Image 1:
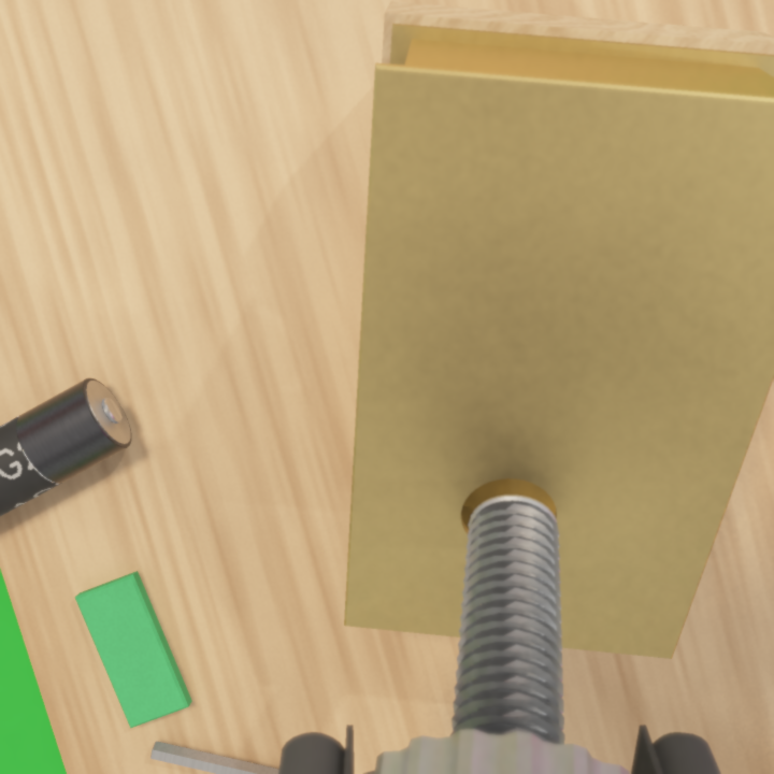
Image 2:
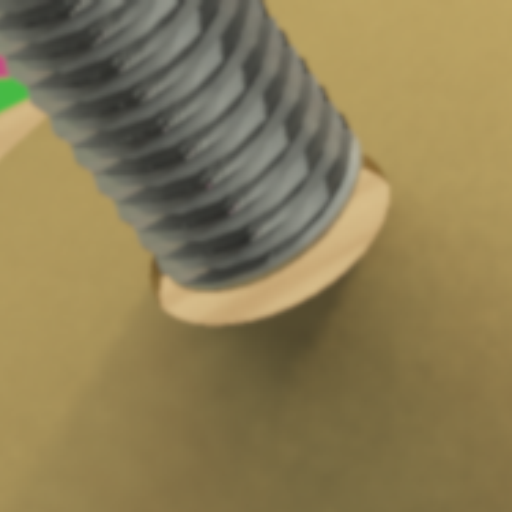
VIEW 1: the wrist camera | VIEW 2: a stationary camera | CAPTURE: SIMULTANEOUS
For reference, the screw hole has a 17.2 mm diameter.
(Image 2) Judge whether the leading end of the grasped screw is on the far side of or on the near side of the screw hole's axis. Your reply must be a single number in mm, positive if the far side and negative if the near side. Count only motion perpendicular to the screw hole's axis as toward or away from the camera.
-0.6

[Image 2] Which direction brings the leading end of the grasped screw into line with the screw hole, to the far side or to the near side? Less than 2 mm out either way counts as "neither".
neither
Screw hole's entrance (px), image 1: [508, 516]
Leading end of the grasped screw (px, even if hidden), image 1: [513, 524]
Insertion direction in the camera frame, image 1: [0.07, -0.52, 0.85]
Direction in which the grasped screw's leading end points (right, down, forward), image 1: [0.14, -0.60, 0.78]
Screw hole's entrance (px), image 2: [268, 233]
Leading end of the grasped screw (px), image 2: [263, 209]
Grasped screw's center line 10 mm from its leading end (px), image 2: [184, 101]
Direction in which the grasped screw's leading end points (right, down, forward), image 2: [0.49, 0.58, 0.65]
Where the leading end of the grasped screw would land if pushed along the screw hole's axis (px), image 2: [276, 234]
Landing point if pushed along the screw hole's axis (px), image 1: [512, 516]
